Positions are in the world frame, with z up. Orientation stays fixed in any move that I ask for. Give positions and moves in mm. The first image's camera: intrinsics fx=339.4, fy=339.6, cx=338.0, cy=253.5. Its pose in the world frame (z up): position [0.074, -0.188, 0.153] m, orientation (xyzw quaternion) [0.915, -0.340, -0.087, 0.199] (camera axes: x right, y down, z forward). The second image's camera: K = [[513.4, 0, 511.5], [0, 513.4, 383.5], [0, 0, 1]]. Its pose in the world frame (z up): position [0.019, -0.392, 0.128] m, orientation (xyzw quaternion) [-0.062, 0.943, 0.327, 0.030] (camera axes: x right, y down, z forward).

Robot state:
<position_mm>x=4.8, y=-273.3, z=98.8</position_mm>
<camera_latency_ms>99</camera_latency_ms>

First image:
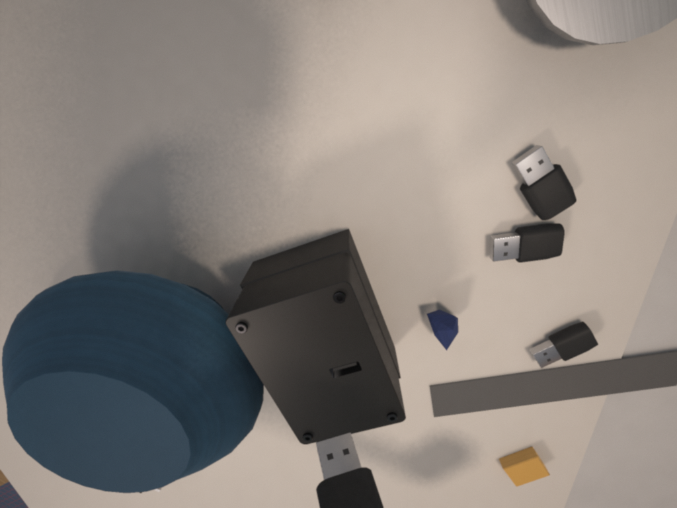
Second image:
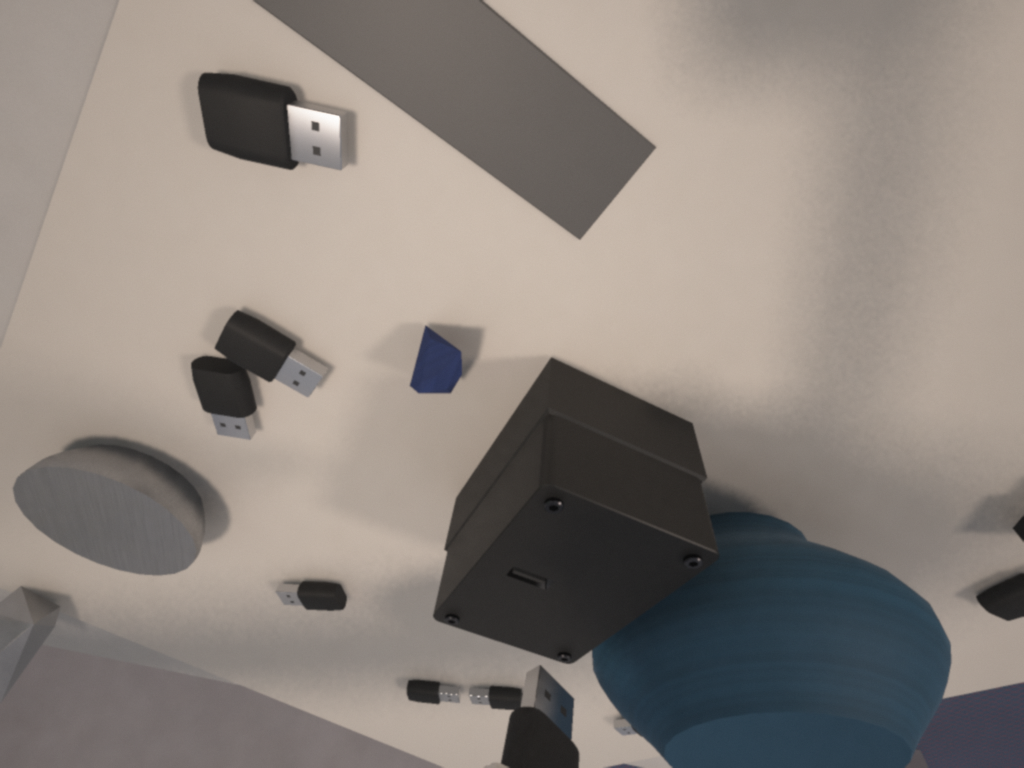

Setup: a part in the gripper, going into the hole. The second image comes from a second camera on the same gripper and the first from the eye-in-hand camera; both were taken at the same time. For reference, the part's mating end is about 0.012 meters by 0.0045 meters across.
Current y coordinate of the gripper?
-273.3
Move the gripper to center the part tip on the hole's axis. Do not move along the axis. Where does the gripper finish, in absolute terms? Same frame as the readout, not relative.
x=11.2, y=-271.9, z=98.8
